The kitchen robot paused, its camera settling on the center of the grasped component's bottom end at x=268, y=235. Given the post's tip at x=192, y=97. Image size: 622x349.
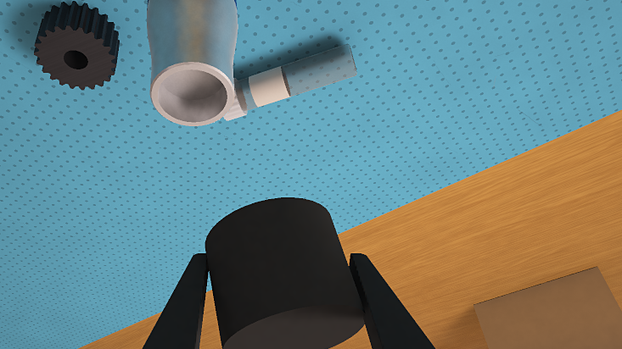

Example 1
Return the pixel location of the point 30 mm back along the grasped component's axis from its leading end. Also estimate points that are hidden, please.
x=294, y=333

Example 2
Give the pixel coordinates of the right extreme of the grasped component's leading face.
x=330, y=225

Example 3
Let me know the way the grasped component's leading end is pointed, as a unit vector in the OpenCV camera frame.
[-0.20, -0.80, 0.56]

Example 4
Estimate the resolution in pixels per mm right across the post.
2.6

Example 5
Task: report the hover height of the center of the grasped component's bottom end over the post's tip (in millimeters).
69 mm

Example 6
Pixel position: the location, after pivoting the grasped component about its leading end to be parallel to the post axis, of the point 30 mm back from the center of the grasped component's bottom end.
x=279, y=335

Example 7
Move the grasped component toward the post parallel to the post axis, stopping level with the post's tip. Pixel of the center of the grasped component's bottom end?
x=252, y=78

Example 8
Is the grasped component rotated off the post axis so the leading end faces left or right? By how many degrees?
left, 7°

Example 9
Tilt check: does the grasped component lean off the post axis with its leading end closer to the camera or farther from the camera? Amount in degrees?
0°

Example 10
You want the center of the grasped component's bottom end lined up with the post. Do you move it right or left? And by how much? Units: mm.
left, 23 mm

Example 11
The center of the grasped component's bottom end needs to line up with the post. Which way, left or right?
left

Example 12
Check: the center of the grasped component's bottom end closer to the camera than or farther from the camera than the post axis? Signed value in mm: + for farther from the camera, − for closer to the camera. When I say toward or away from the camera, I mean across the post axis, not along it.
-8

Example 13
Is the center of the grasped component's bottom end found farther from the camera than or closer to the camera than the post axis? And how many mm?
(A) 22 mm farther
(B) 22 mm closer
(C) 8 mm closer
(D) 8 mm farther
C
